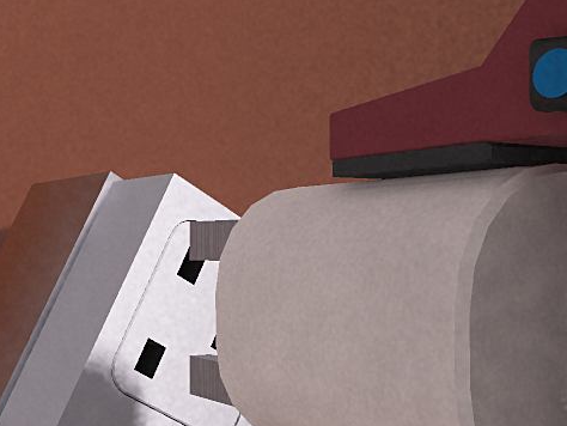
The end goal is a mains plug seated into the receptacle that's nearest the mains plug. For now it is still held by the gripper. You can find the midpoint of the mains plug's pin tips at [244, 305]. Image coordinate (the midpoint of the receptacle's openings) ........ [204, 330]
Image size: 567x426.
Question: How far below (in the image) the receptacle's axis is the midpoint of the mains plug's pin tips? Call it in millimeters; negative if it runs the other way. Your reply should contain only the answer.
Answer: -5.8
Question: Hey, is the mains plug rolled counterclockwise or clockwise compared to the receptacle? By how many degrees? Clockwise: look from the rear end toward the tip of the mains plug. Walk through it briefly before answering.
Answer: Across its tip, its midline runs from [244, 222] to [245, 388]
Matched to the receptacle, that would run from [275, 232] to [212, 381]
So it's rolled about 28° counterclockwise
=> Counterclockwise, 28 degrees
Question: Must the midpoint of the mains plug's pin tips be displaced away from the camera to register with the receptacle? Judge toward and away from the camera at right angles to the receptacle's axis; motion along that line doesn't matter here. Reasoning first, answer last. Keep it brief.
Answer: Tip at [244, 305], receptacle at [204, 330]
Gap along the axis ≈ 34.5 mm
Pushed straight in, it lands at [143, 294]
Its miss has a component of 65.0 px towards the camera
Scale that way ≈ 4.02 px/mm
Offset = 65.0 / 4.02 = 16.2 mm
=> Yes
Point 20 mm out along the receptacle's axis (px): [262, 340]
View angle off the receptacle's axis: 34 degrees
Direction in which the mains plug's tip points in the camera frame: [-0.44, 0.01, 0.90]
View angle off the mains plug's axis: 37 degrees
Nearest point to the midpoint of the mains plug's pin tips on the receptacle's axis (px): [313, 348]
